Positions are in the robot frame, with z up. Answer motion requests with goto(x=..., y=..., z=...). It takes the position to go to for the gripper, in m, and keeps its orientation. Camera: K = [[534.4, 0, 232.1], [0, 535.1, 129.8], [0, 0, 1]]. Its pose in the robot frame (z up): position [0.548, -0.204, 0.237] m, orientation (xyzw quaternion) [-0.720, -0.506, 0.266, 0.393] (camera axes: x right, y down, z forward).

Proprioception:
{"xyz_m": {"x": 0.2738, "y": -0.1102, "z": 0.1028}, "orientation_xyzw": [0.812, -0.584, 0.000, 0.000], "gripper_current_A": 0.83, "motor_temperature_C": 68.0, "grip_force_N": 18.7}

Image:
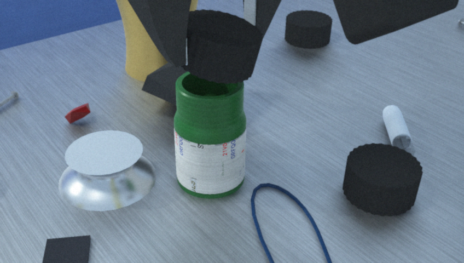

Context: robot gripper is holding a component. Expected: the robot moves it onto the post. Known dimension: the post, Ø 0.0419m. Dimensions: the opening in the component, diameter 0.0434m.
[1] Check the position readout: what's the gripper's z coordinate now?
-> 0.1028 m
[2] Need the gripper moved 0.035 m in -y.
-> goto(x=0.2738, y=-0.1452, z=0.1028)
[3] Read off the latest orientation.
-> [0.812, -0.584, 0.000, 0.000]
